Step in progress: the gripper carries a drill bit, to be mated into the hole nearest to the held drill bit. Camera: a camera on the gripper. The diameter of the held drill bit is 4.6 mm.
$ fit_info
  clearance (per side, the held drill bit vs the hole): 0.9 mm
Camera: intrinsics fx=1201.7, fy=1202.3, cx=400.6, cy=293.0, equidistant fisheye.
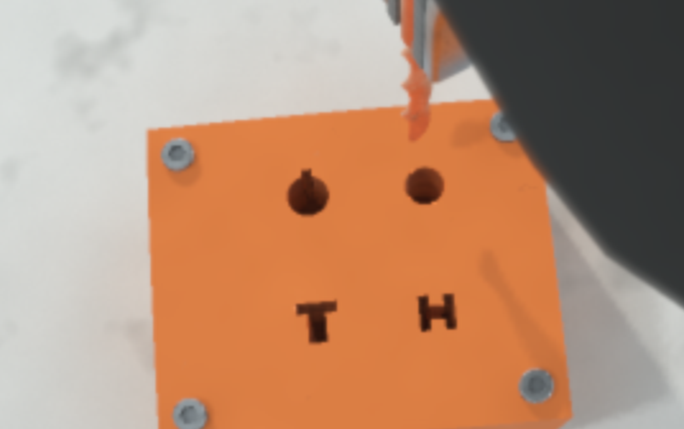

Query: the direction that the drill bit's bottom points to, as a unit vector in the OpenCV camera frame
[0.00, 0.22, 0.98]

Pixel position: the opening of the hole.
(425, 185)

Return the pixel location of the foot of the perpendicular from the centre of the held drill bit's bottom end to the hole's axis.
(426, 165)

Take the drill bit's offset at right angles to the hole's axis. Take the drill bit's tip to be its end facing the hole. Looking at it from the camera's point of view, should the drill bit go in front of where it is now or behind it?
front

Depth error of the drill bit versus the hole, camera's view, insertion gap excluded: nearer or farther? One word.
farther

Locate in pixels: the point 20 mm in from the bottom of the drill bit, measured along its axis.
(416, 80)

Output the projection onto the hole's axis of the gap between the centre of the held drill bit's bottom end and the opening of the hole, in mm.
10.7 mm

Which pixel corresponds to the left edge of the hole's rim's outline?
(405, 184)

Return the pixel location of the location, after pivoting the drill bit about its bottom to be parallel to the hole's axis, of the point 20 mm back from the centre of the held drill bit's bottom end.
(416, 80)

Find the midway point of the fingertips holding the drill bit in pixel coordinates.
(423, 32)

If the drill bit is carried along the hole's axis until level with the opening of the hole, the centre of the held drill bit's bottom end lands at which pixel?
(414, 151)
